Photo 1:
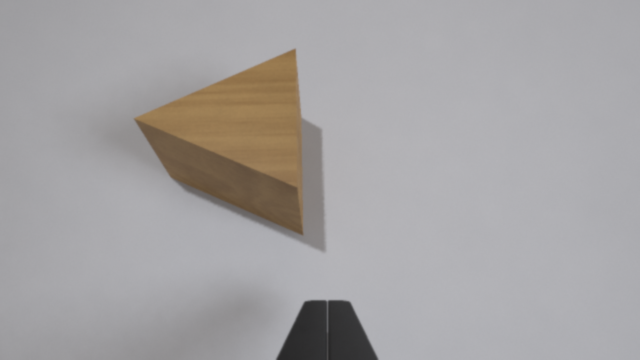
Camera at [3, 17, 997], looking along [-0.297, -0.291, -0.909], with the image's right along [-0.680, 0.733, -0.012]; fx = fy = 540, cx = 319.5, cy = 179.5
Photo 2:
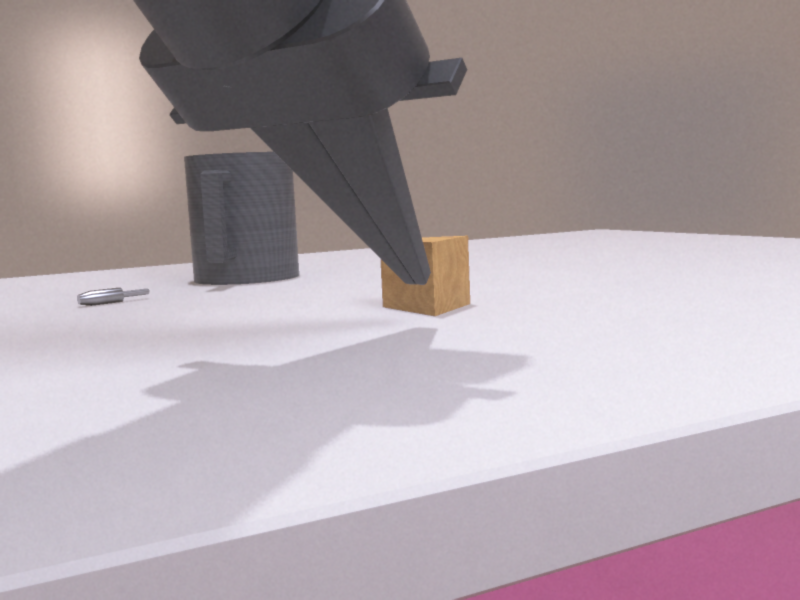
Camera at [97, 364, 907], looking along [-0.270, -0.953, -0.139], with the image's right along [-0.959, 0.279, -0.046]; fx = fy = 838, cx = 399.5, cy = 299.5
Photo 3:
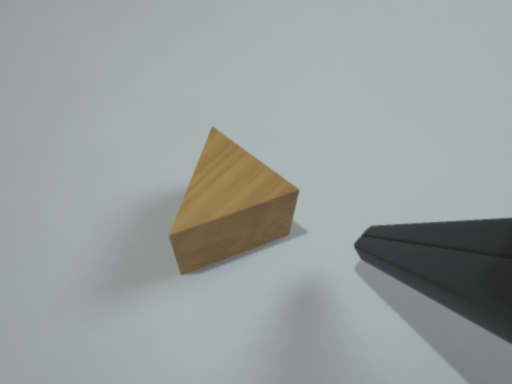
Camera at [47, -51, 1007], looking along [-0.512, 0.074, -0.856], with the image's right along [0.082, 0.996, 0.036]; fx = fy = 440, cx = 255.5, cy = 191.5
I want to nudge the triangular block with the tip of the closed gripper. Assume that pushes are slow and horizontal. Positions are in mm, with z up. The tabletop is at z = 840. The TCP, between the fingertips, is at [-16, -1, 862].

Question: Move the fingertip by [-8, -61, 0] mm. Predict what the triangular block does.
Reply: It slides, and turns clockwise by about 15° (seen from above).

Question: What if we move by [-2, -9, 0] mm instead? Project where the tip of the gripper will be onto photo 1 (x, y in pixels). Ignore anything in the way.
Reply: [305, 279]
